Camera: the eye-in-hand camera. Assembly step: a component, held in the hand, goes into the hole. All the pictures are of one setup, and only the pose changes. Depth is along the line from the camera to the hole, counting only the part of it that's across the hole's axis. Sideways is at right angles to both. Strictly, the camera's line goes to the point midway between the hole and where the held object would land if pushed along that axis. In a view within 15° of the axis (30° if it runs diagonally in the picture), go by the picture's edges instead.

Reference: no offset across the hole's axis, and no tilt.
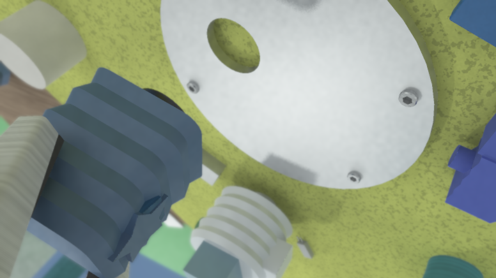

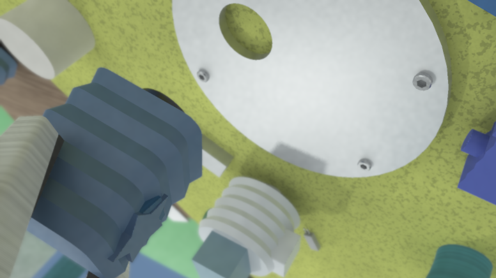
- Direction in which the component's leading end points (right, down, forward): [0.47, -0.71, 0.53]
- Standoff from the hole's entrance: 46.1 mm

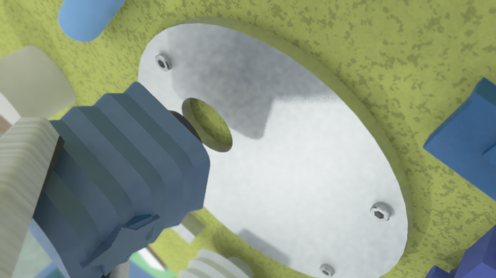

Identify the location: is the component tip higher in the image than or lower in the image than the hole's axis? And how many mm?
Higher, 1.1 mm
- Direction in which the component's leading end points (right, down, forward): [0.66, -0.48, 0.58]
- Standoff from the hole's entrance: 12.6 mm

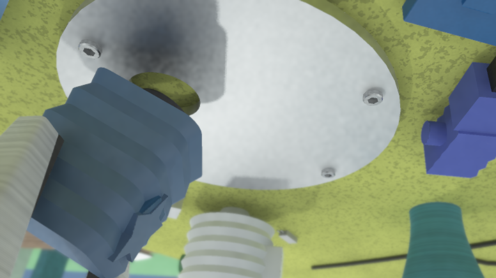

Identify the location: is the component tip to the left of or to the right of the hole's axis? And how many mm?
Right, 2.0 mm
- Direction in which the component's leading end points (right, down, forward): [0.47, -0.71, 0.53]
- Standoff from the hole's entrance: 7.0 mm

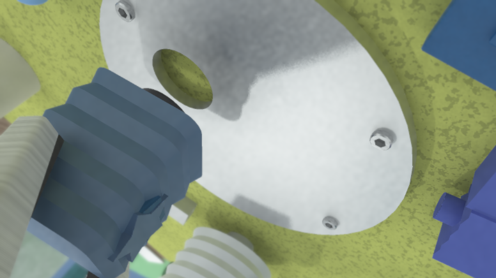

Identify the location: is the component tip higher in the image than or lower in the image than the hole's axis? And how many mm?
Lower, 4.0 mm
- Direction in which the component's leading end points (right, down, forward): [0.47, -0.71, 0.53]
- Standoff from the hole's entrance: 11.4 mm

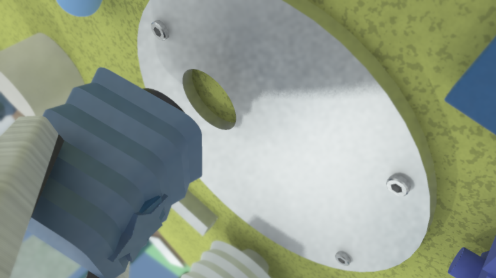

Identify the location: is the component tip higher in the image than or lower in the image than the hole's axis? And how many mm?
Higher, 4.6 mm
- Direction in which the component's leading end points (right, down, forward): [0.47, -0.71, 0.53]
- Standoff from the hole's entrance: 12.8 mm

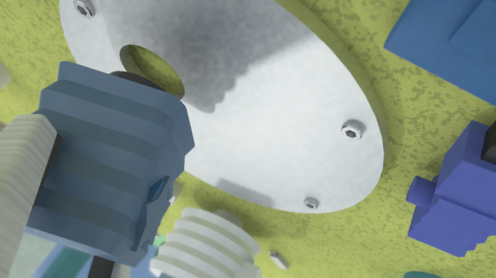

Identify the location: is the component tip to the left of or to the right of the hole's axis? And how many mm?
Right, 1.5 mm
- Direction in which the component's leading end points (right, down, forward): [0.28, -0.87, 0.40]
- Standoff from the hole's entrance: 8.2 mm

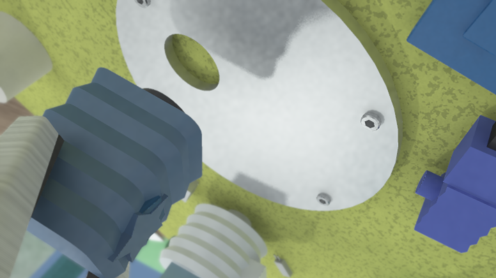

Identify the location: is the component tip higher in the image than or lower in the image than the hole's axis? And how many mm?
Lower, 6.2 mm
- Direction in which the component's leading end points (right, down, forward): [0.47, -0.71, 0.53]
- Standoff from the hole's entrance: 23.6 mm
